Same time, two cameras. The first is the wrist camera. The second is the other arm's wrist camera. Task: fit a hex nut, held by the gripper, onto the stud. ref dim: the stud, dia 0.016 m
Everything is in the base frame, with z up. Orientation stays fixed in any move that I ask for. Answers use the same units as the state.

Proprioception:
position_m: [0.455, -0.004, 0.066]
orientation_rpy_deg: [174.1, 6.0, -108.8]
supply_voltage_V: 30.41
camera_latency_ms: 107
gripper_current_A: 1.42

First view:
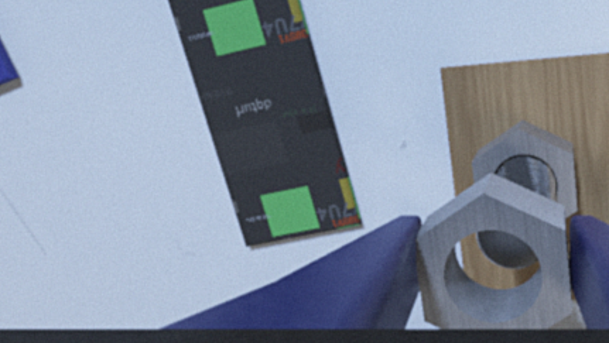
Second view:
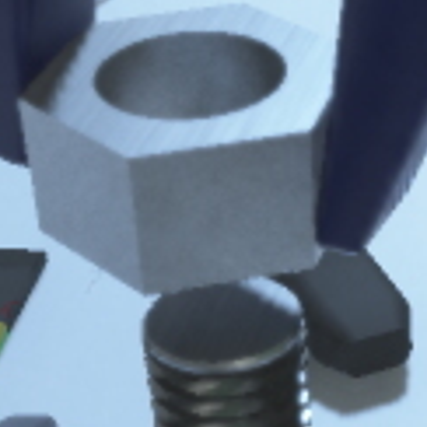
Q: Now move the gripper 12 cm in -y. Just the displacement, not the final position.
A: [0.000, -0.120, 0.000]
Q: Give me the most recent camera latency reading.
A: 107 ms
